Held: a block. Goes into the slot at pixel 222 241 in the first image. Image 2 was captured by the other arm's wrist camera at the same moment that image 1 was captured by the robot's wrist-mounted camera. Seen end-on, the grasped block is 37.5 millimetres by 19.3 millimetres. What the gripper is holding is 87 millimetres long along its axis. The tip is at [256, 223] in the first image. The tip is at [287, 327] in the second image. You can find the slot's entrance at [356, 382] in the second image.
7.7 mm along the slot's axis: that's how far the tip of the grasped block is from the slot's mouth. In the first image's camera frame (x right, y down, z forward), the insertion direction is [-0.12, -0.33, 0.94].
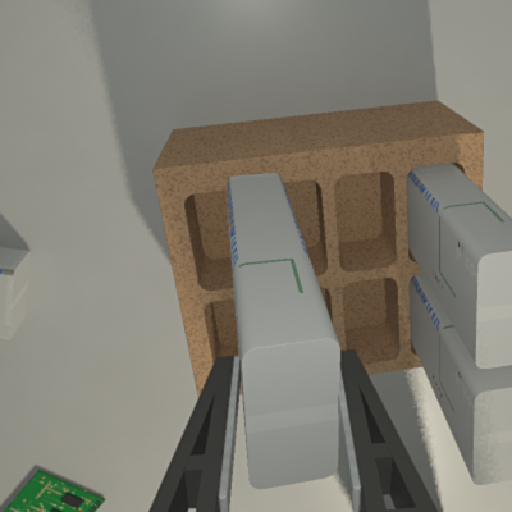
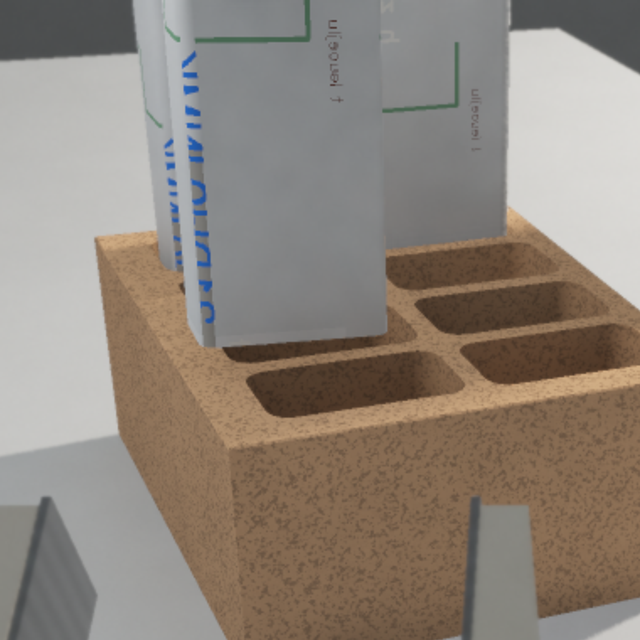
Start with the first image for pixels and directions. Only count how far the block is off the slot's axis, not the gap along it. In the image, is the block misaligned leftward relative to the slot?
No

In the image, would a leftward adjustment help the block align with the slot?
Yes

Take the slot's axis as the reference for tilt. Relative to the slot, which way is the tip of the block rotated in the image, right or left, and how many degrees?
Left, 4 degrees

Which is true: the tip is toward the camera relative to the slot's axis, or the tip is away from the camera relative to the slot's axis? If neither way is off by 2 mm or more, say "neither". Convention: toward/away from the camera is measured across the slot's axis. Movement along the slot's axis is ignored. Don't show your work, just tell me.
toward

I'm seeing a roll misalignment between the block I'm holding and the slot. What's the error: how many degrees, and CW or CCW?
4° CW

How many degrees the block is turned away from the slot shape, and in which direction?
4° clockwise

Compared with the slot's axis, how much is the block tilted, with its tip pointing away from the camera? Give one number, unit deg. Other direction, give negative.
-1
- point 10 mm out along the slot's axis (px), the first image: [220, 254]
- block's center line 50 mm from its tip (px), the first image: [272, 308]
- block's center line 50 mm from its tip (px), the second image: [274, 68]
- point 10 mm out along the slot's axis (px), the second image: [354, 335]
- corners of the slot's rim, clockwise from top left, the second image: [240, 374], [432, 348], [472, 390], [272, 420]
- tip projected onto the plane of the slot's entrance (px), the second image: [289, 362]
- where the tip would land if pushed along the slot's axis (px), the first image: [256, 214]

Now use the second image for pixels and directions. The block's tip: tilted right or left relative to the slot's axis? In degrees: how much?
left, 1°
